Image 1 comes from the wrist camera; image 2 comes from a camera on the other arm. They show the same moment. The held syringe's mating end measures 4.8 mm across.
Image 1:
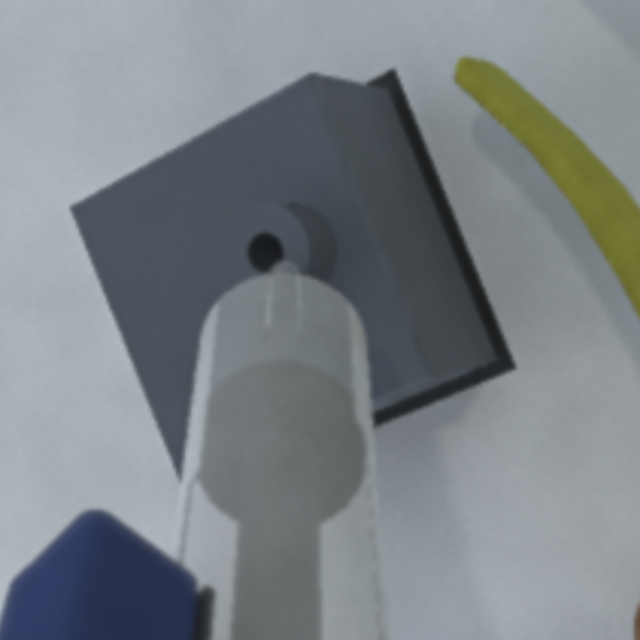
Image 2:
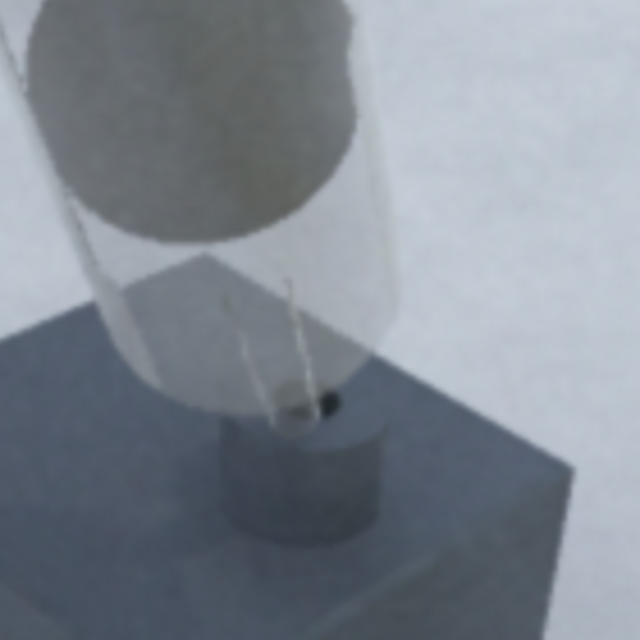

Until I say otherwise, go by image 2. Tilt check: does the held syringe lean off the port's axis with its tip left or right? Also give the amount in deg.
10° right
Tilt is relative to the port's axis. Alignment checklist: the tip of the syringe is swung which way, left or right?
right
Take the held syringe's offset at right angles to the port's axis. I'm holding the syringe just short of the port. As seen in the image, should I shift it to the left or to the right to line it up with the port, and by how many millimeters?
To the right, 0.8 mm
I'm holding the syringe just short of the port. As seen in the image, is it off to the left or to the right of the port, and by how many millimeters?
To the left, 0.8 mm
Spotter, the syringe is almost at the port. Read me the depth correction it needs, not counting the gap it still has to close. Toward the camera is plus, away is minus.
-4.6 mm
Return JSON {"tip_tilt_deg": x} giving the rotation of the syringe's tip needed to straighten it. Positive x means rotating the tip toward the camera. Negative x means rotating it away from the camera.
{"tip_tilt_deg": 31}
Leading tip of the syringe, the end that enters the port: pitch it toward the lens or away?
Toward the lens
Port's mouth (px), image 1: (265, 252)
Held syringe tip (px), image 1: (285, 273)
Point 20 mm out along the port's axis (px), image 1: (194, 256)
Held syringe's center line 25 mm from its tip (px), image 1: (283, 359)
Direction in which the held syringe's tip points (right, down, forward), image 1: [0.00, -0.53, 0.85]
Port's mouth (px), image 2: (306, 399)
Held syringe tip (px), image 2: (294, 415)
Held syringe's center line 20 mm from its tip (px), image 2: (256, 291)
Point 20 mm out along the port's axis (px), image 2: (331, 174)
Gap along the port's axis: 1.5 mm
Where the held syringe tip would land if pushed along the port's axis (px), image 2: (292, 432)
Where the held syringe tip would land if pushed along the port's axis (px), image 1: (290, 273)
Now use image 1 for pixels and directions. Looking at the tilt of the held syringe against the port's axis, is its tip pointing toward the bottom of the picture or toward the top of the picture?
Up
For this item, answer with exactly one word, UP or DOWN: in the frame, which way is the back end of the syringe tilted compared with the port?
DOWN
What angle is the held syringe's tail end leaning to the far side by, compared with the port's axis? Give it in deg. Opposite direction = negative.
-23
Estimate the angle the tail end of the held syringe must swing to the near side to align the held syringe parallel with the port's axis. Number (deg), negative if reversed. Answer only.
-23
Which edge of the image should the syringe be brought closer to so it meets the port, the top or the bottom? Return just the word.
top
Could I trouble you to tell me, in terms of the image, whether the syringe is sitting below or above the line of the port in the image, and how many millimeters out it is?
Below, 3.0 mm
